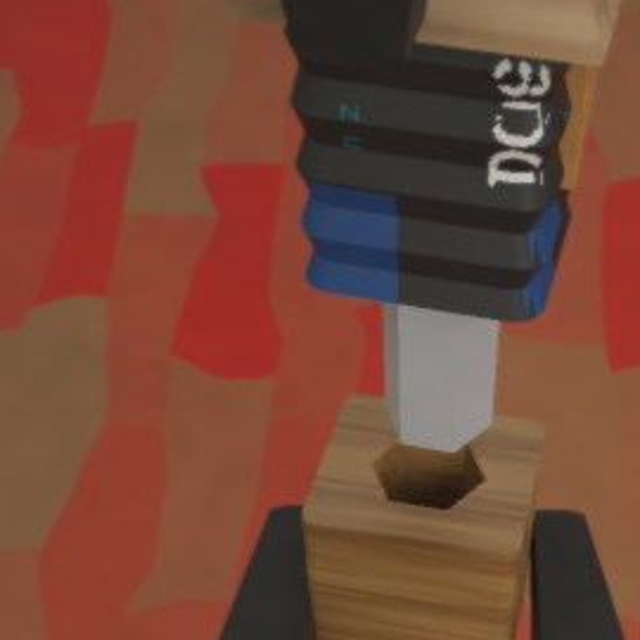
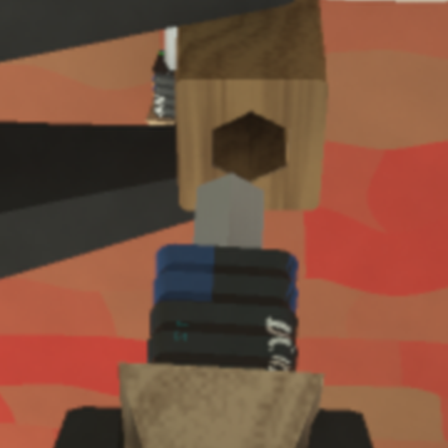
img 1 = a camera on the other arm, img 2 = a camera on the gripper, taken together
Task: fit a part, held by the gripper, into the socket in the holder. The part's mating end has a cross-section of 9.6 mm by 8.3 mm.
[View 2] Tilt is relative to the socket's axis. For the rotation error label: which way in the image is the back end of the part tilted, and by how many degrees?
Left, 3°

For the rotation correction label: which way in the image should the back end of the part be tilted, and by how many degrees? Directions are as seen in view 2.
Right, 3°

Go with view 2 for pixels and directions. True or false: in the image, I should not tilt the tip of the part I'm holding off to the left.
False

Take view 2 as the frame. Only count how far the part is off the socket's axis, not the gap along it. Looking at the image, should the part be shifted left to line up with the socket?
No

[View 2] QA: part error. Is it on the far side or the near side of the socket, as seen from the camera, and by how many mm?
Far side, 1 mm
